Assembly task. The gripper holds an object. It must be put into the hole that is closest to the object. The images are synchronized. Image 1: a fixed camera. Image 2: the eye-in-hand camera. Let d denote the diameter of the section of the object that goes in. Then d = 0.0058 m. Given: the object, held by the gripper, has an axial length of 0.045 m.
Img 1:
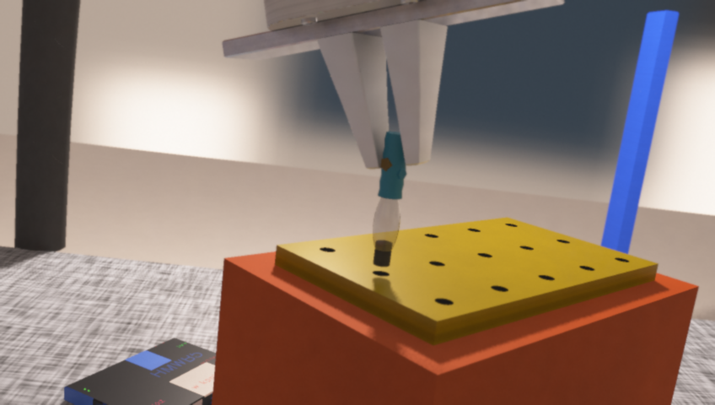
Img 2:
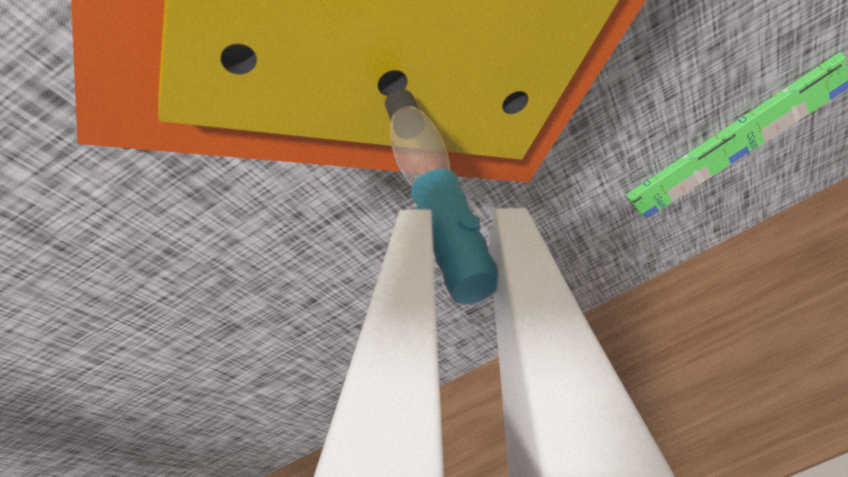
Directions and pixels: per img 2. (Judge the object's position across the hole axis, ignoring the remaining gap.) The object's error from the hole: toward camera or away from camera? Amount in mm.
Away from camera, 1.5 mm.
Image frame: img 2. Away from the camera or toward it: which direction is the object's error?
Away from the camera.
